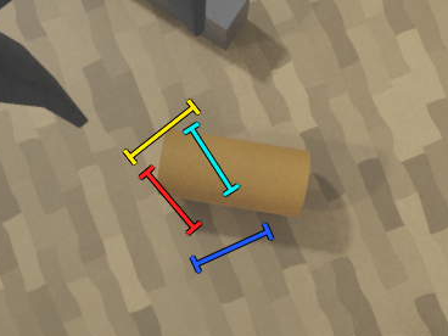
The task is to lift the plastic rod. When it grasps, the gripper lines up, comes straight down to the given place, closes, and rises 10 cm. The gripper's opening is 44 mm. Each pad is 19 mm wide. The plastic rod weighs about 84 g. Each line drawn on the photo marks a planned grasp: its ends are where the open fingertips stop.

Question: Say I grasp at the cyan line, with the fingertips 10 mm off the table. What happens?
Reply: A finger hits the plastic rod on the way in.
